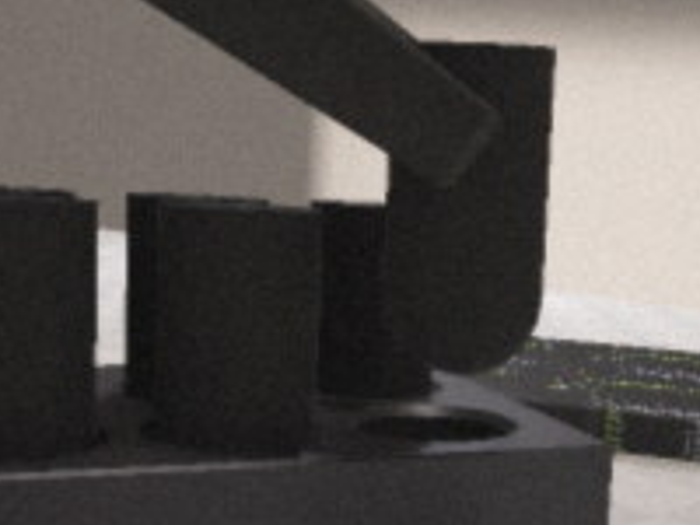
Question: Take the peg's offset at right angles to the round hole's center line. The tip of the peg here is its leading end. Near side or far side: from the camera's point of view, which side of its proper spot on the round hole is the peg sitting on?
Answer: Near side
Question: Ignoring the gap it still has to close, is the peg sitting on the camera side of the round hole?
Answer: Yes
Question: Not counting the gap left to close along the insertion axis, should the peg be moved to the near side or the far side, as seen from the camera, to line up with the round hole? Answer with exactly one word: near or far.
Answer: far
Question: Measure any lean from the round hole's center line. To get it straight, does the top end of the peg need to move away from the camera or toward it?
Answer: Away
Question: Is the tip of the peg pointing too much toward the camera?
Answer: No
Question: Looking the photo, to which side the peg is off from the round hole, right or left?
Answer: Right
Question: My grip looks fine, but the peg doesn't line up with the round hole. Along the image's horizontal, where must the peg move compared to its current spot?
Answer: To the left of it.
